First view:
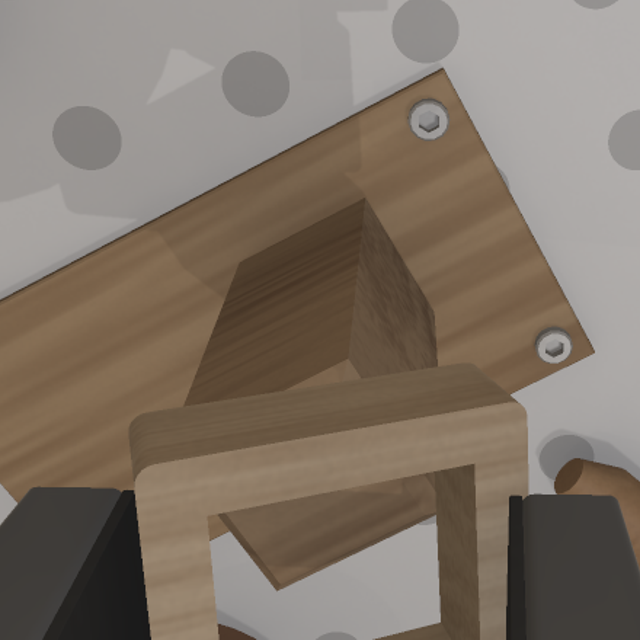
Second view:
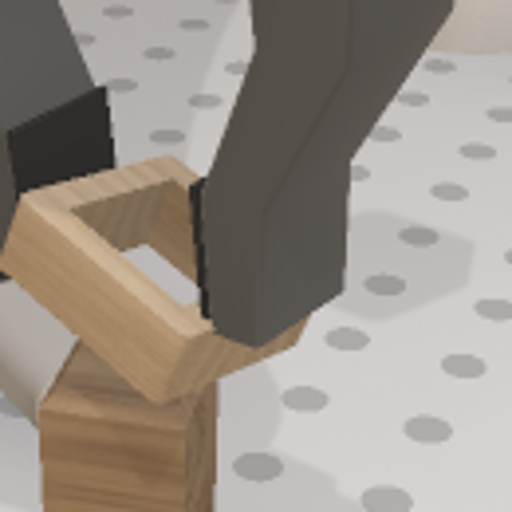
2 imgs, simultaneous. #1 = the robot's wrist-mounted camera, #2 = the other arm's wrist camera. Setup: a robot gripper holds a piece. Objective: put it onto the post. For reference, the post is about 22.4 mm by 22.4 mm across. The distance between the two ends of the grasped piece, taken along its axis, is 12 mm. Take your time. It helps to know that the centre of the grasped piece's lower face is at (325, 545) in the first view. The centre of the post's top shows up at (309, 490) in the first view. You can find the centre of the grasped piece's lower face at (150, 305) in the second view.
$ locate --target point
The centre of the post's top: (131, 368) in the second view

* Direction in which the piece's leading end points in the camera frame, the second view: [-0.33, 0.72, 0.61]
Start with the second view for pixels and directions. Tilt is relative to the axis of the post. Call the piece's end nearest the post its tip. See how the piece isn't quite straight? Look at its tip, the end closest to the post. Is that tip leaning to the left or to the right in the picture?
Left
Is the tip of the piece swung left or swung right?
It's swung left.
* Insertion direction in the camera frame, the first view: [-0.09, -0.37, 0.92]
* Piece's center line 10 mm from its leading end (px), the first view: (349, 597)
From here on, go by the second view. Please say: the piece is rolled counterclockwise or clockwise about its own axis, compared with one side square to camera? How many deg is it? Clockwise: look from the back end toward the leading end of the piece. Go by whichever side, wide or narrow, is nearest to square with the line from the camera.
30 degrees clockwise
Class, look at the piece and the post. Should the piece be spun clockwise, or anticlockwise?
anticlockwise
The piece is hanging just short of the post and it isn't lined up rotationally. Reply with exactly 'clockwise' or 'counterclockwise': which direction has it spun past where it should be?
clockwise
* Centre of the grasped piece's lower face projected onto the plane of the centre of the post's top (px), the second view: (150, 370)
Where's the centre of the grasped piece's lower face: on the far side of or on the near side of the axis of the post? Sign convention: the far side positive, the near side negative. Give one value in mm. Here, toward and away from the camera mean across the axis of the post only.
-0.7
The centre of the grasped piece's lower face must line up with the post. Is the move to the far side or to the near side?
Far side
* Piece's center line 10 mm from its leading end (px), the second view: (172, 251)
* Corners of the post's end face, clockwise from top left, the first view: (188, 464), (340, 389), (425, 515), (280, 584)
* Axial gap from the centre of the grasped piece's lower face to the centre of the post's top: 11.3 mm
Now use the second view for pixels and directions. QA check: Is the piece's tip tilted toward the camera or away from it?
The tip is tilted 5° away from the camera.
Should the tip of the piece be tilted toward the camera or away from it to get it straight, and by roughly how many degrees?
Toward the camera, 5°
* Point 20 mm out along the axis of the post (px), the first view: (290, 622)
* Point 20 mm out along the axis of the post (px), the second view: (130, 250)
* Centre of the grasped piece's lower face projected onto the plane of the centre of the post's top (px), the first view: (332, 478)
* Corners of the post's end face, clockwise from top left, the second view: (89, 329), (205, 345), (175, 410), (53, 392)
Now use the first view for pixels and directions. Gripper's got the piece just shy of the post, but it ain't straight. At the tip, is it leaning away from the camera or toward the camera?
Away
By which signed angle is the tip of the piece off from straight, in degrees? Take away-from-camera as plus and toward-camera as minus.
+12°
